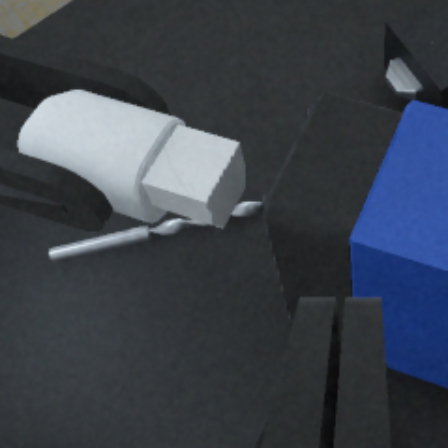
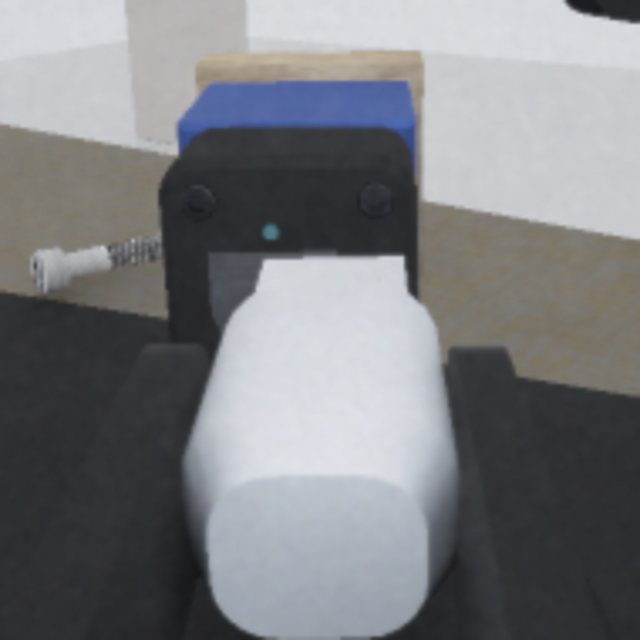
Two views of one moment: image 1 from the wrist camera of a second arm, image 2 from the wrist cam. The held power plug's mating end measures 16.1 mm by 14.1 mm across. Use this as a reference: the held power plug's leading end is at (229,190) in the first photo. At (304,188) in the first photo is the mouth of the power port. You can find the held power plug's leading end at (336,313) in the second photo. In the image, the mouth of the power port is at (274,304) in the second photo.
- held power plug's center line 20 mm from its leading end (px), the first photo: (147,165)
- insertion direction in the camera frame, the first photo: [0.94, 0.29, -0.19]
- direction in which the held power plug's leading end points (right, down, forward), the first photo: [0.94, 0.29, -0.19]
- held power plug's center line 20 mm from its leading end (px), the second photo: (330,393)
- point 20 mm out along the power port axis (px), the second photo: (258,373)
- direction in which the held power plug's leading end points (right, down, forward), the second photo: [0.02, -0.33, 0.94]
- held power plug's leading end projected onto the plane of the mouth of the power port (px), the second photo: (339,272)
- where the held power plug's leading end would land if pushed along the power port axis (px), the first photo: (287,208)

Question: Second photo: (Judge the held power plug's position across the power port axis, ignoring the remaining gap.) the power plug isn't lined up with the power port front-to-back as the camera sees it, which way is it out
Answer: forward, toward the camera

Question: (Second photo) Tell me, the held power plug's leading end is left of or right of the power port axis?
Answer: right

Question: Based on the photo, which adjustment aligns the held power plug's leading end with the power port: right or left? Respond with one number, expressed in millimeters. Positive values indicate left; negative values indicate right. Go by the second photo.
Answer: 7.8

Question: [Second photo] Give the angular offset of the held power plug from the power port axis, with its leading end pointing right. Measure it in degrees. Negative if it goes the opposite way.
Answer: -0.2

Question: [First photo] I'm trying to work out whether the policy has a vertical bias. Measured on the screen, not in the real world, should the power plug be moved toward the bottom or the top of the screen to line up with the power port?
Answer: Top

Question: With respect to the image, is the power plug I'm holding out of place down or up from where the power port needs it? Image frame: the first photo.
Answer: down
